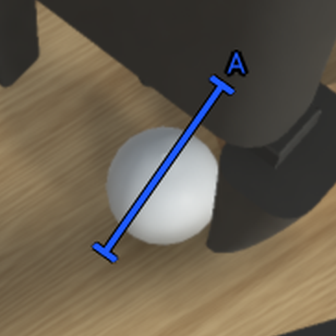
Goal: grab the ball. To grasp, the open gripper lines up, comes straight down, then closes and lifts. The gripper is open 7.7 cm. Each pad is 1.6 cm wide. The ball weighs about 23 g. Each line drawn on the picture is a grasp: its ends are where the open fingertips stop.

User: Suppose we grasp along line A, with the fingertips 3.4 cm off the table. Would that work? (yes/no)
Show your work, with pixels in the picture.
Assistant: Open fingertips: (104, 252) and (221, 85)
Way in: clear.
The fingers overlap it by 0.7 cm from their tips.
They meet a corner or a slope.
That's too steep for friction to hold.
Answer: no
